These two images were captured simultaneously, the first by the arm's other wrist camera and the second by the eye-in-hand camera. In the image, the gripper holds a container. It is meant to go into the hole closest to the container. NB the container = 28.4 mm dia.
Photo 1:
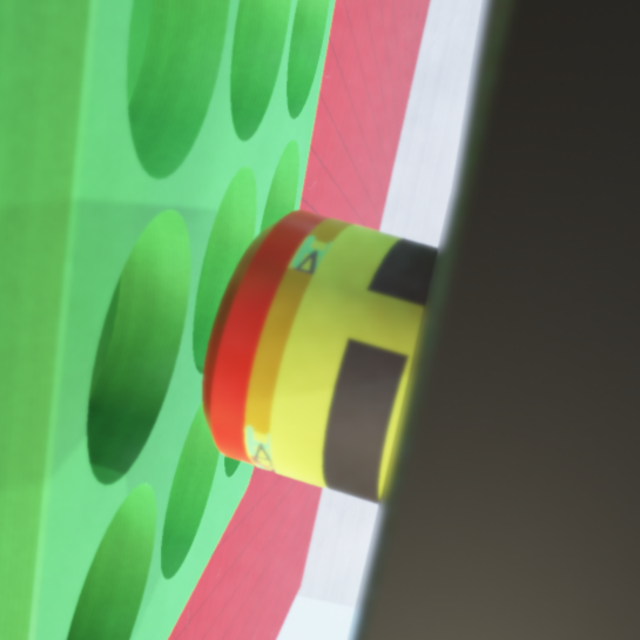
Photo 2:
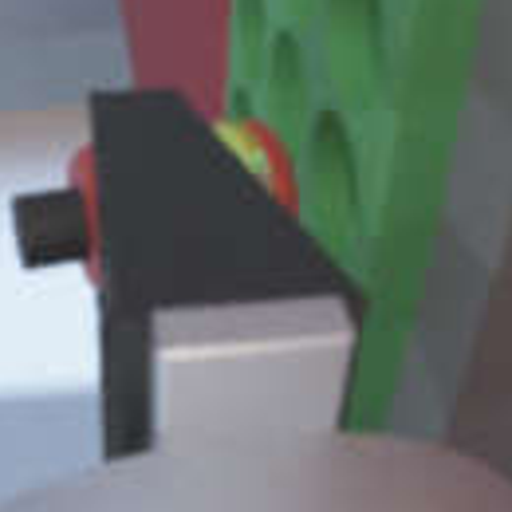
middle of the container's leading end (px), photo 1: (253, 328)
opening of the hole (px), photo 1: (144, 346)
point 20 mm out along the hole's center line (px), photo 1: (327, 386)
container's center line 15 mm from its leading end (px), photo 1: (380, 366)
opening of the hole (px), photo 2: (331, 186)
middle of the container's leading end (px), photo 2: (272, 189)
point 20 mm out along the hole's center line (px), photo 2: (230, 195)
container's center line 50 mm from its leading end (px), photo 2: (18, 233)
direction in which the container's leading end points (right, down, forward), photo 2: [0.97, -0.13, 0.22]
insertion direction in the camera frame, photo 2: [1.00, -0.06, 0.07]
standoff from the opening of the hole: 10 mm
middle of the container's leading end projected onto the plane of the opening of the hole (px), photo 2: (323, 185)
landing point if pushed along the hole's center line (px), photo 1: (162, 308)
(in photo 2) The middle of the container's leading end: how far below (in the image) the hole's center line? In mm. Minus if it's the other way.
0
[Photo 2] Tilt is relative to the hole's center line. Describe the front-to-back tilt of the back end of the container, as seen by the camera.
Leaning toward the camera
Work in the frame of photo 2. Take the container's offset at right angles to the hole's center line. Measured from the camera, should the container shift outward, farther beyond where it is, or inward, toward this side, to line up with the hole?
Inward
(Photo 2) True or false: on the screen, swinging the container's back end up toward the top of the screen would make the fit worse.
False
